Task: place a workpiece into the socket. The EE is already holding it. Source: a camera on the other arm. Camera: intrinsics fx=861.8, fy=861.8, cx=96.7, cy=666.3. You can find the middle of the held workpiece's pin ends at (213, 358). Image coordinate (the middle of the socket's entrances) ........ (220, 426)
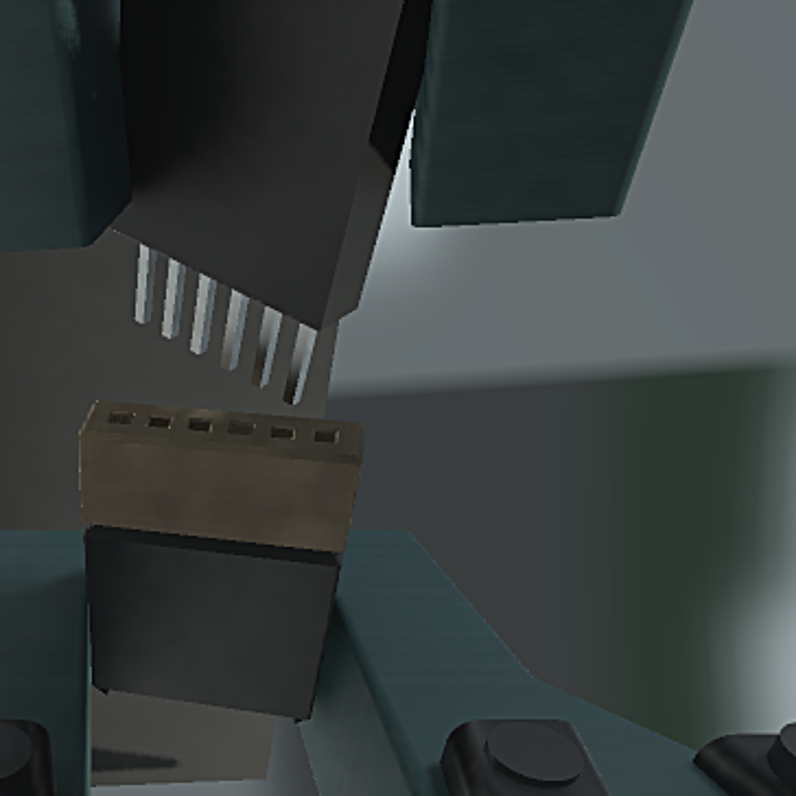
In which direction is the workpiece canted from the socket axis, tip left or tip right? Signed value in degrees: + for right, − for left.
-5
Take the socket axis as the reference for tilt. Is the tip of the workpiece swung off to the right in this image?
No.
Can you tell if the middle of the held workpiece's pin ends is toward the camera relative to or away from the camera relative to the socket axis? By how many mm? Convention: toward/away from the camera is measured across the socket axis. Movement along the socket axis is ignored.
6 mm away
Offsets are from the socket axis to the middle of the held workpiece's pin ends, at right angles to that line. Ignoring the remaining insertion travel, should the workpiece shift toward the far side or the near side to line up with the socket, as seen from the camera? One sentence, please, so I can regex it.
It should shift toward the near side.
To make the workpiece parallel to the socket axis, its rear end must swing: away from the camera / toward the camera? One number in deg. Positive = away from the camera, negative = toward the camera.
5
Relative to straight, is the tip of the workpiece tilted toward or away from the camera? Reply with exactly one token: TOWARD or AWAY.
AWAY
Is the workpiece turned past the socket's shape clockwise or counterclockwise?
clockwise
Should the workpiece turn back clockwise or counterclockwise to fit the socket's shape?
counterclockwise
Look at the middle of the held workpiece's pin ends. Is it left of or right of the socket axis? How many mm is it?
1 mm left
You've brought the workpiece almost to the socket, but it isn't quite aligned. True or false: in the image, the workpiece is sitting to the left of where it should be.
True
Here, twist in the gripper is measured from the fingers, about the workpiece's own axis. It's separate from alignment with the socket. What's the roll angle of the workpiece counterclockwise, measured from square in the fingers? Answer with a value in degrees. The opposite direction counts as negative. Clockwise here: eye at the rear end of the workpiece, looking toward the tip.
-32
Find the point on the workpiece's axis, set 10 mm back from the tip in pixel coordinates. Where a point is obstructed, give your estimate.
(238, 196)
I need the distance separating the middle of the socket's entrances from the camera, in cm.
5.6 cm
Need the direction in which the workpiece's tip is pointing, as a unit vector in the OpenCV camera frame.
[-0.04, 0.63, 0.77]
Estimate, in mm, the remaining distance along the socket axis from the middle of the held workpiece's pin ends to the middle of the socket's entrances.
2 mm
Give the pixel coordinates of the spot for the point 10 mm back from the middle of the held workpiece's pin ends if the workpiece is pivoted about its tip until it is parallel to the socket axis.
(223, 189)
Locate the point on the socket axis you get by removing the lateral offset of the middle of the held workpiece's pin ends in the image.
(222, 400)
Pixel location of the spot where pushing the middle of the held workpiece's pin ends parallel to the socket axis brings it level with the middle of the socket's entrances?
(211, 383)
